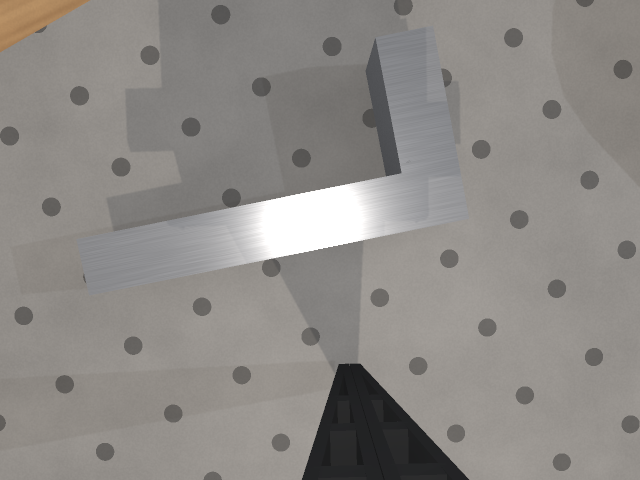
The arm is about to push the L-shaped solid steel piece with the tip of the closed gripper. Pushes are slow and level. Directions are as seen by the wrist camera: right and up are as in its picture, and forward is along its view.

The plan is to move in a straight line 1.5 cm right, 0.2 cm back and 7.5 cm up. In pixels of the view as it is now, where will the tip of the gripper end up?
(392, 170)

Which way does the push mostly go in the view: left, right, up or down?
up

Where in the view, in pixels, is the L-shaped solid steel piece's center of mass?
(310, 199)

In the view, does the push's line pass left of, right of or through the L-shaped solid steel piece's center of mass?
Right of it

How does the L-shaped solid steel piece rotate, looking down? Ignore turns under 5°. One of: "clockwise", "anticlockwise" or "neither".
anticlockwise
